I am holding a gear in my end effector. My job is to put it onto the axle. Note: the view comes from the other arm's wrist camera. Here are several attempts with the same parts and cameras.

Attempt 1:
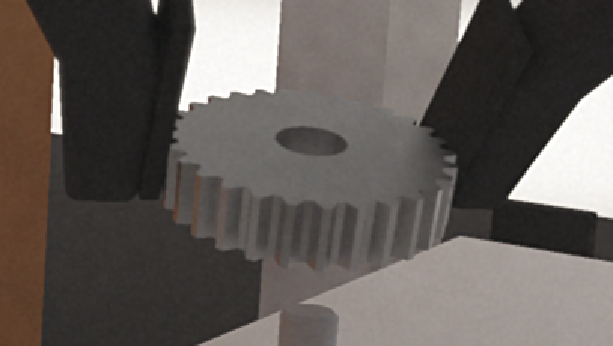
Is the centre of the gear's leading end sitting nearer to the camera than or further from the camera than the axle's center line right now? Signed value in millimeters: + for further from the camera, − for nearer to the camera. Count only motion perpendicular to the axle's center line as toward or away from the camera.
2
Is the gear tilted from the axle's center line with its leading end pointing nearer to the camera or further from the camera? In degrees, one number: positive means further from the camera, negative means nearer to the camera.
16
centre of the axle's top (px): (309, 310)
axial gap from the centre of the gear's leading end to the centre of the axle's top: 13 mm

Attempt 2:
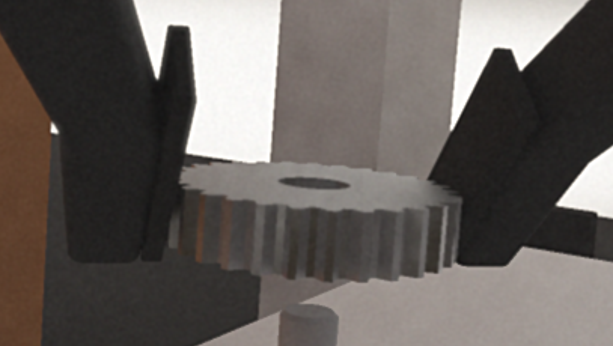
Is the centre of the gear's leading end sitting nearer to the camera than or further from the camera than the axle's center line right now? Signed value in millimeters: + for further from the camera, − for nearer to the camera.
0
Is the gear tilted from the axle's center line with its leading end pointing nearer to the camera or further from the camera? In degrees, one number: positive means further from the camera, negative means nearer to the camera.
0
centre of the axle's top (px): (309, 310)
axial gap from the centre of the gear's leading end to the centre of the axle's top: 8 mm

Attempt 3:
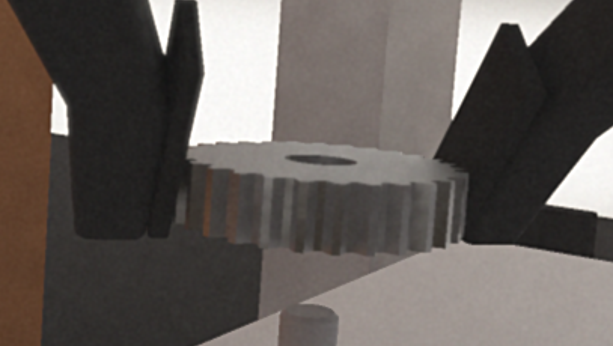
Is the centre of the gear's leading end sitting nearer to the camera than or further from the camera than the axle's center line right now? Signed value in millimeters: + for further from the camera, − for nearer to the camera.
0
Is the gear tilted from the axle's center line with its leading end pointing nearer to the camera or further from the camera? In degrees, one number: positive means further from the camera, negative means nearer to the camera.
0
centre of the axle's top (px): (309, 310)
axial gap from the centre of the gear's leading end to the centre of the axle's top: 11 mm
